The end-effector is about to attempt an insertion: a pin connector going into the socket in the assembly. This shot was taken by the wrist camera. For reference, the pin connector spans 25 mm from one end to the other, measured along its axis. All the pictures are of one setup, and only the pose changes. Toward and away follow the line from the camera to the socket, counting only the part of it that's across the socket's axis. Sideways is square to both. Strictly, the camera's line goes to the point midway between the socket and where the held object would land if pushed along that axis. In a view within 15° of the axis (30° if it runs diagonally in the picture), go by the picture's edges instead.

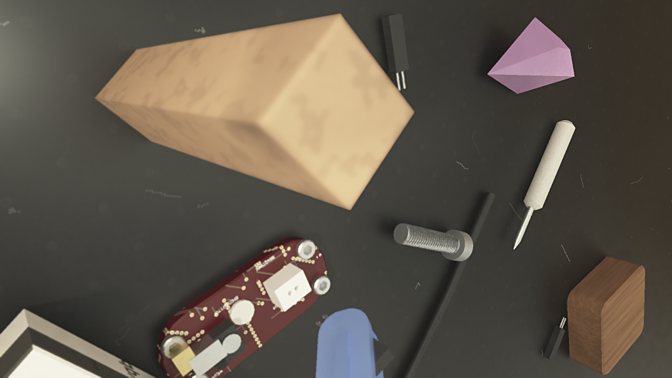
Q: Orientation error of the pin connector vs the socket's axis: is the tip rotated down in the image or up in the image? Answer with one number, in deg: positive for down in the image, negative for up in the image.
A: 0
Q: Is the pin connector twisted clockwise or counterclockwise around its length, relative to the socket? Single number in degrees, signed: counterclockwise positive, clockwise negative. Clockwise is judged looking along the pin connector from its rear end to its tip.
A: 5
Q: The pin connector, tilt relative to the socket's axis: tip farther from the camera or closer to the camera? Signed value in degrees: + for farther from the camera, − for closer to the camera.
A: 0
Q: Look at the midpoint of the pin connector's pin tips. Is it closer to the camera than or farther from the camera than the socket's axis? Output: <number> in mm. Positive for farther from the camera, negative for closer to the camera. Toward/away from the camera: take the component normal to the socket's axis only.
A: -1

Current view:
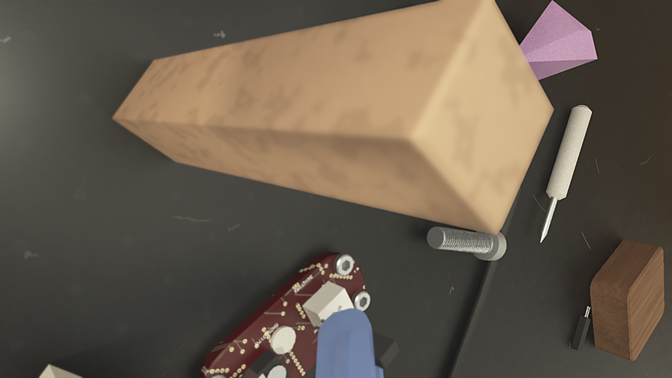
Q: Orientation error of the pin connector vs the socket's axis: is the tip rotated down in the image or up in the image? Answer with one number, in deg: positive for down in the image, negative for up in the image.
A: 4
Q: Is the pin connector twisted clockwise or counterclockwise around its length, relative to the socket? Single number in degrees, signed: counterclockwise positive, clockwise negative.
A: 0
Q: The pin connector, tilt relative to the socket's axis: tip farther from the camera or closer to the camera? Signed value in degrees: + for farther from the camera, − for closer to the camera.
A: -1
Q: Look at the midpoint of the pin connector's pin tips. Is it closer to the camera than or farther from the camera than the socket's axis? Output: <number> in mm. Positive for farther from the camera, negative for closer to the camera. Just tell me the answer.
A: -4

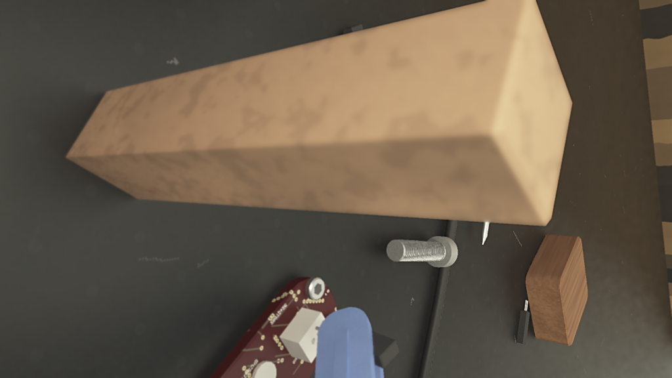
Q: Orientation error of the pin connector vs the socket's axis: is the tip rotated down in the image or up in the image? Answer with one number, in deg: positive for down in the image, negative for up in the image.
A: -5
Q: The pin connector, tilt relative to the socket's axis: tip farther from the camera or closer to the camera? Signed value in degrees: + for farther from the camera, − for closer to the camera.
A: 7

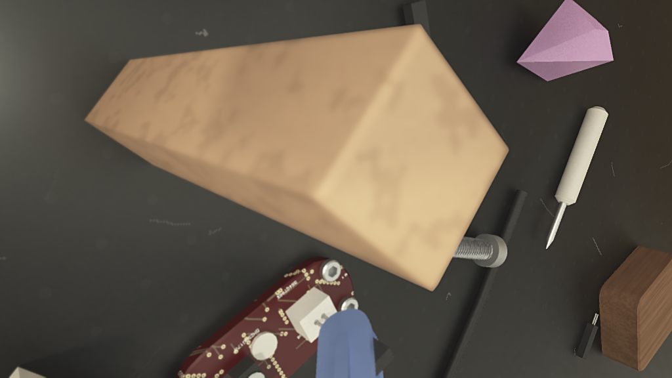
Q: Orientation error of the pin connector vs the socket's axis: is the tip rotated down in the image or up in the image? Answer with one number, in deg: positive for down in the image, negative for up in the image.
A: 0
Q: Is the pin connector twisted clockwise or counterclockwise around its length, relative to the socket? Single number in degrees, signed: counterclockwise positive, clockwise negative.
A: 0
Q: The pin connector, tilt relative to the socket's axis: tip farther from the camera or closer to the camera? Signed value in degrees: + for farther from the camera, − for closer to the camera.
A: 0
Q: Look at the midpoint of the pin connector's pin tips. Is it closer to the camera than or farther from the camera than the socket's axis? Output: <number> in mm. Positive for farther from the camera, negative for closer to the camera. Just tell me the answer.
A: 0
